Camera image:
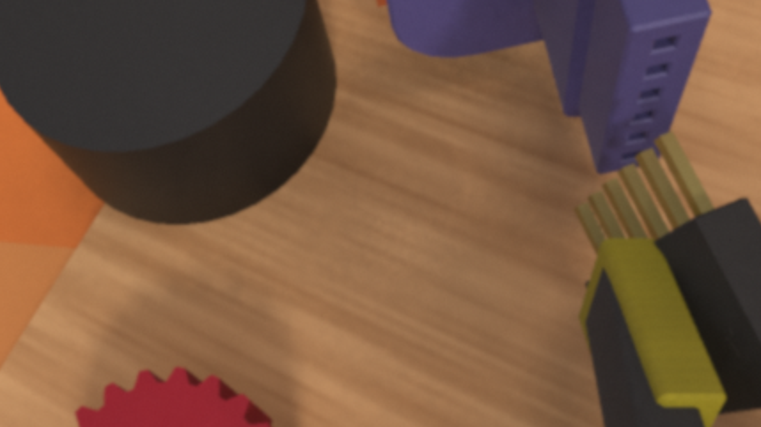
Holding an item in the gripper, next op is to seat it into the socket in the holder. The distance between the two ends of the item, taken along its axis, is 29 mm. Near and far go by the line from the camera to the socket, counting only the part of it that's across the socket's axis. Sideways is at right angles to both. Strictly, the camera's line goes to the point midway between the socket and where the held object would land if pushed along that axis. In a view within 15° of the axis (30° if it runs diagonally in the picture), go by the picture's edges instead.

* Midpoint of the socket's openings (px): (646, 106)
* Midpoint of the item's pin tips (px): (617, 174)
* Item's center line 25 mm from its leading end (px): (718, 369)
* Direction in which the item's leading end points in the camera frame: [-0.38, -0.90, 0.23]
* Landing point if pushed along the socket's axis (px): (605, 136)
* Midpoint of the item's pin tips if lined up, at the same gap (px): (659, 146)

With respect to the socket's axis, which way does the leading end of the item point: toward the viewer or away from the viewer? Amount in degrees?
Toward, 15.4°

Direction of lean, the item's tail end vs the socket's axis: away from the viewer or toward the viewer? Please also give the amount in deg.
Away, 15.4°

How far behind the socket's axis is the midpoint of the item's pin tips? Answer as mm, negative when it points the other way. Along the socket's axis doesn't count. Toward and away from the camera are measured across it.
+4.4

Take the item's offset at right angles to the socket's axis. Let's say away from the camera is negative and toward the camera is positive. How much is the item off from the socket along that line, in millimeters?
-4.4 mm

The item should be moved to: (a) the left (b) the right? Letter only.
b

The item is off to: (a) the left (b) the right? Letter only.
a

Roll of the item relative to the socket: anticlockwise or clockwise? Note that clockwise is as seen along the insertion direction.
Clockwise

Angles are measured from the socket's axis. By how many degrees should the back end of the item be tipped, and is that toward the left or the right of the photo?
10.1°, toward the left.

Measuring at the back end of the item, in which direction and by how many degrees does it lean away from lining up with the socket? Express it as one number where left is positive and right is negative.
-10.1°
